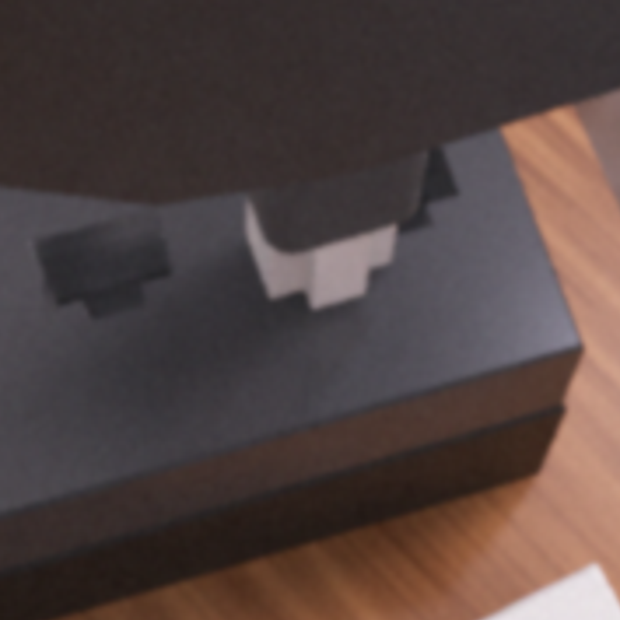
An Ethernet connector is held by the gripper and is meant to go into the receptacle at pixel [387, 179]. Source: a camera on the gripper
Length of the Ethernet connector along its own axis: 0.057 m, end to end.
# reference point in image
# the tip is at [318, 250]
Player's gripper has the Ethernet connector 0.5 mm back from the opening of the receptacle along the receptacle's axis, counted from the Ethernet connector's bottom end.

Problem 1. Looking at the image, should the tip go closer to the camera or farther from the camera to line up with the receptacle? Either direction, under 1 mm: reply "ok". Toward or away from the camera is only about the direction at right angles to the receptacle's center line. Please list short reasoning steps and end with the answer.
Tip at [318, 250], receptacle at [387, 179]
Gap along the axis ≈ 0.5 mm
Pushed straight in, it lands at [318, 252]
Its miss has a component of 74.6 px closer to the camera
Scale that way ≈ 9.77 px/mm
Offset = 74.6 / 9.77 = 7.6 mm
Final answer: Farther
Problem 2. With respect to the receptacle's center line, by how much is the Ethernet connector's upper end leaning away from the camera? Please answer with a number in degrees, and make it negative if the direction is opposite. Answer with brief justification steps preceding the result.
If it were straight, the Ethernet connector would be seen about 23° from end-on
It's seen about 25° from end-on
Its upper end leans 25 - 23 = 2° farther from the camera, so its tip points closer to the camera
Final answer: 2
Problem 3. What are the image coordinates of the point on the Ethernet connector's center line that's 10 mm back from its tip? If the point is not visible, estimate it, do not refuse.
[321, 201]
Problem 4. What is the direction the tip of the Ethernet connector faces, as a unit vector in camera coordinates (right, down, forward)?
[-0.04, 0.39, 0.92]
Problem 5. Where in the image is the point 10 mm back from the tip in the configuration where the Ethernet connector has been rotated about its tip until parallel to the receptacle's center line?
[317, 204]
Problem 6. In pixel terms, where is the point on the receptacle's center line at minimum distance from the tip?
[387, 177]
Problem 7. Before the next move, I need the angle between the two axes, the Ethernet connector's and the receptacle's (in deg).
3
